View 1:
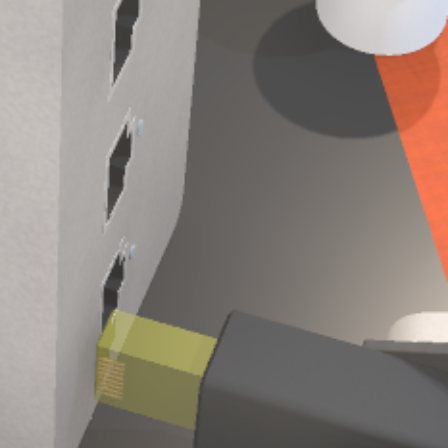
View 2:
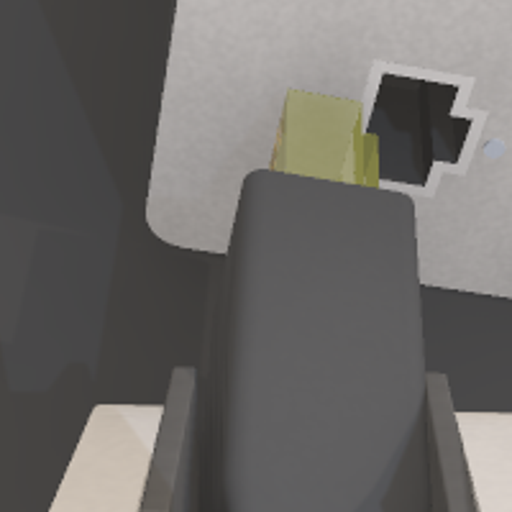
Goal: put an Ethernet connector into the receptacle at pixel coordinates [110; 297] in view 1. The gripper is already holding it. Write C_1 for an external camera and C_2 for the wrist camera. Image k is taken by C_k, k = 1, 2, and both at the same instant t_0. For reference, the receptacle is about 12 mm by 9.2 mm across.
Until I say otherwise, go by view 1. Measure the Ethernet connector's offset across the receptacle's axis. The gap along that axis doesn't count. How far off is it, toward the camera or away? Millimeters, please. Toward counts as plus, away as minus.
+3.7 mm

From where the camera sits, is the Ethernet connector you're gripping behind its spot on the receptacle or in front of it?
In front

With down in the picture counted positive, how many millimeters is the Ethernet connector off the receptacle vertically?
7.6 mm
